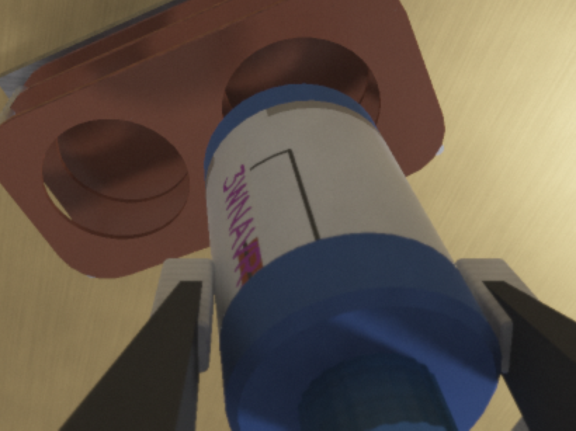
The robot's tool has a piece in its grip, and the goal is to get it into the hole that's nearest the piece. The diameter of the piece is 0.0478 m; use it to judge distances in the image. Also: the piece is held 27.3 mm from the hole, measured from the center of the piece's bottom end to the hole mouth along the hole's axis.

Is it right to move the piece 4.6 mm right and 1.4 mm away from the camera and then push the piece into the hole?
Not yet. Swing the piece's tail end 6° left, pivoting on its leading end. Then make that move, and push it straight in.
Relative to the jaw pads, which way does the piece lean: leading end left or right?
left
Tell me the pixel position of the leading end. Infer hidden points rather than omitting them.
(291, 159)
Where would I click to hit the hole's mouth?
(300, 110)
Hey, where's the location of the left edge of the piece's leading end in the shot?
(212, 175)
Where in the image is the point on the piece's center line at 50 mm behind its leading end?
(335, 297)
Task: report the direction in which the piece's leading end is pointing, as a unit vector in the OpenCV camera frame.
[-0.10, -0.46, 0.88]
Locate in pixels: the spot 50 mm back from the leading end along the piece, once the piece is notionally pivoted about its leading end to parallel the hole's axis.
(310, 302)
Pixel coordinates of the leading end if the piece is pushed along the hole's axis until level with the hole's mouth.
(285, 108)
